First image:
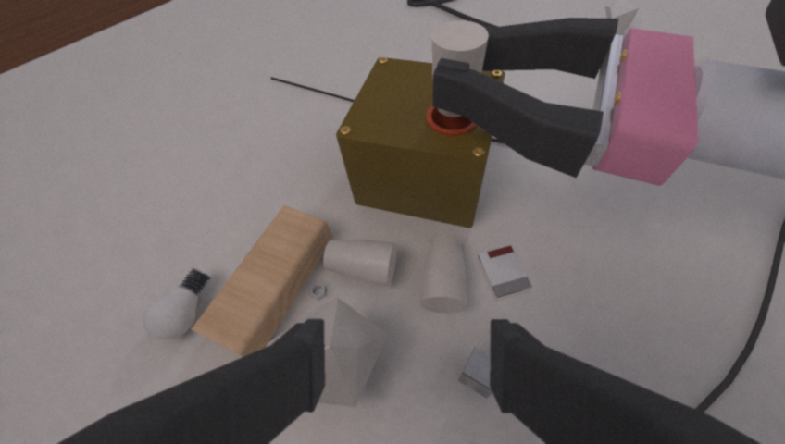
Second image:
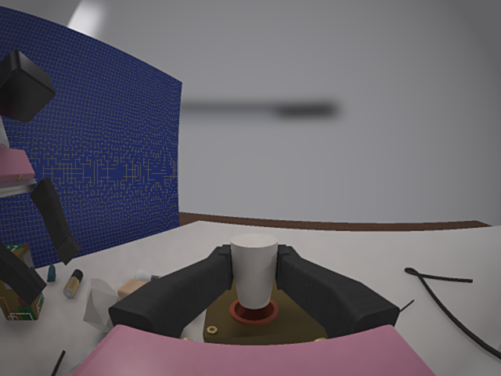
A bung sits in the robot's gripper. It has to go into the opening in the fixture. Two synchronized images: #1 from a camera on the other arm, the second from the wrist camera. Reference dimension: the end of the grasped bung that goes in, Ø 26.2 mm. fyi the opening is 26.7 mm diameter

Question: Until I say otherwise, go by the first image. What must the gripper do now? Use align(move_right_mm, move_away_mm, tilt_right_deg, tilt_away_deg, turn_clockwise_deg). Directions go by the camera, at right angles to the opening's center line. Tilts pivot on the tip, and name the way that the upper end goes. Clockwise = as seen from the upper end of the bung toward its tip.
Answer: align(-0.1, 0.0, 0, 0, 0)
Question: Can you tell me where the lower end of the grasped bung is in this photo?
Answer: (453,105)
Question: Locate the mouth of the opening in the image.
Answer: (452,115)
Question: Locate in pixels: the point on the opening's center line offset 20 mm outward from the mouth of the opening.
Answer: (455,87)
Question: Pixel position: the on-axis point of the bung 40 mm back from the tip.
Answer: (459,40)
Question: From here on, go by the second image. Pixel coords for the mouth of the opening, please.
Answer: (254,308)
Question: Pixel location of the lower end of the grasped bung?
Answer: (254,300)
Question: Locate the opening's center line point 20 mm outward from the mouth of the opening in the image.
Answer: (254,283)
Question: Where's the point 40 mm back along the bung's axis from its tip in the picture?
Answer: (254,244)
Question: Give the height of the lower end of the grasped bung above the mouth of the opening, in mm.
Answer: 7.0 mm
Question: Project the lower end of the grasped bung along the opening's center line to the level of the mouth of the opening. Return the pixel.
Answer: (254,308)
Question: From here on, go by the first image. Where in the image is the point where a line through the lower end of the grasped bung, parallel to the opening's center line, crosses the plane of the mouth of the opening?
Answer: (452,115)
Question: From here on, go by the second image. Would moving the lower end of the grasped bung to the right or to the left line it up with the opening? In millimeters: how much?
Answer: 0.0 mm
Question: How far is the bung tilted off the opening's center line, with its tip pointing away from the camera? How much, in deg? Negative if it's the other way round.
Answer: 0.0
